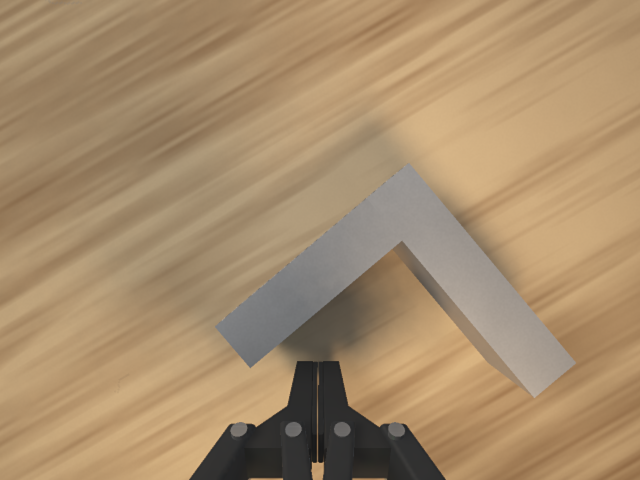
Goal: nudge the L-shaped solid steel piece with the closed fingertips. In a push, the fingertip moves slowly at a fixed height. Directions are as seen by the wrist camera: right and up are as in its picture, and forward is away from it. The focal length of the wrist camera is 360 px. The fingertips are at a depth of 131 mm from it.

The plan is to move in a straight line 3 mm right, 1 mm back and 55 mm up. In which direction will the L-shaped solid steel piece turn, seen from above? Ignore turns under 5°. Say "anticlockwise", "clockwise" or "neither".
clockwise

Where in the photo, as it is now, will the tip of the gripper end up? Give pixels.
(327, 222)

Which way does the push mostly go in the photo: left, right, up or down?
up

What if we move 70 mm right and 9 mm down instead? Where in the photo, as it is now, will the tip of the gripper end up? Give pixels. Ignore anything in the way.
(512, 398)
